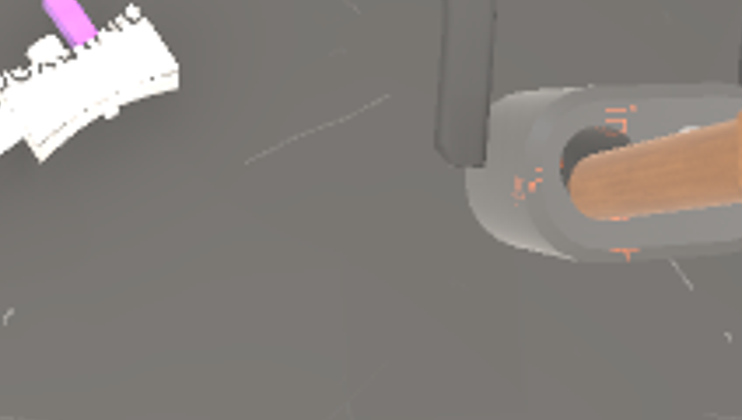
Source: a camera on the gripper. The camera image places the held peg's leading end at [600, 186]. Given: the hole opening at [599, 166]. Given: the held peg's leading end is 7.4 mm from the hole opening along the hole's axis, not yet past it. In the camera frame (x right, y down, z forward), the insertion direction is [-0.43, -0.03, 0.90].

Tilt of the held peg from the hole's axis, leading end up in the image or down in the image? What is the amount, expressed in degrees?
Down, 5°

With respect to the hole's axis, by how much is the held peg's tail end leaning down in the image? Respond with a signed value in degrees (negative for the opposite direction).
-5
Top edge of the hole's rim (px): [603, 125]
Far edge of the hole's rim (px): [638, 169]
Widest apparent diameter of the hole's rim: 82 px
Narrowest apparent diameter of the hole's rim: 78 px
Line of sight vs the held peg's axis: 17°
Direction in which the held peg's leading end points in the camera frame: [-0.42, 0.06, 0.91]
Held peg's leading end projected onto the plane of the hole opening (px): [579, 184]
